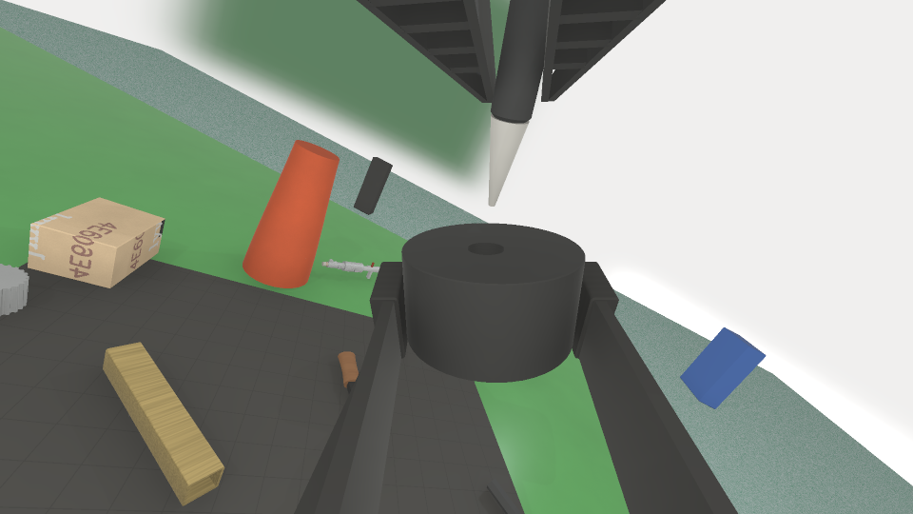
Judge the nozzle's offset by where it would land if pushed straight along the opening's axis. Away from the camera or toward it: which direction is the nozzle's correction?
Toward the camera.

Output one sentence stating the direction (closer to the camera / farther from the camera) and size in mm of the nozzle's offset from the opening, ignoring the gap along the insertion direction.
The nozzle is 5.7 mm farther from the camera.

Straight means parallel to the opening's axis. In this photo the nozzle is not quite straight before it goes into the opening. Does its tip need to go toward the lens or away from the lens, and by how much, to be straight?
Toward the lens, 14°

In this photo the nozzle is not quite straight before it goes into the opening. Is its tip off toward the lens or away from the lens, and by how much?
Away from the lens, 14°

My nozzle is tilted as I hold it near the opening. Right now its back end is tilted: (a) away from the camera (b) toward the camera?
b

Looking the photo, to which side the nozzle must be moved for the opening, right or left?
Left

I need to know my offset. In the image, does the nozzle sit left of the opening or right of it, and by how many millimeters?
Right of it, 1.3 mm

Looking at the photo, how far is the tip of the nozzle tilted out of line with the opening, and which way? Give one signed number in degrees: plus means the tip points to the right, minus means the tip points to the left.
-9°

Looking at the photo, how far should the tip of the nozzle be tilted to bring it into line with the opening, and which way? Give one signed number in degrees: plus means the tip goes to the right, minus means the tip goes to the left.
9°
